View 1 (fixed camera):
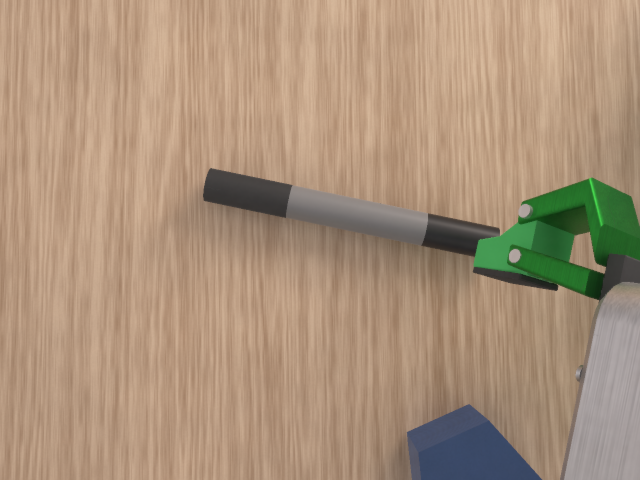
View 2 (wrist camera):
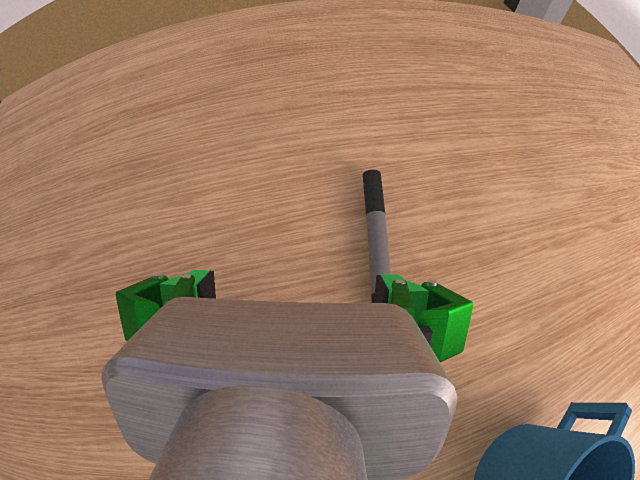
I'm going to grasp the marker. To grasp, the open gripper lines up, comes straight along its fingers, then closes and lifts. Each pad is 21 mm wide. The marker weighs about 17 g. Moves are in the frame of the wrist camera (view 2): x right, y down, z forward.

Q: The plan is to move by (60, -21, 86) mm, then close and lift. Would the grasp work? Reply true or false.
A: true

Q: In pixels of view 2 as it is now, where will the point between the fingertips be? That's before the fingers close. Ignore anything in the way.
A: (380, 246)

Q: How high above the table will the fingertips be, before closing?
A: 13 mm

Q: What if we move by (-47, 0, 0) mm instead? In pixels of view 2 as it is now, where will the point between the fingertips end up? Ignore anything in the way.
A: (204, 290)

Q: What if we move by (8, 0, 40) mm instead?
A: (311, 282)

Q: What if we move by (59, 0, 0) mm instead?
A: (410, 291)

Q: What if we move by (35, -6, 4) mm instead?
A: (363, 280)
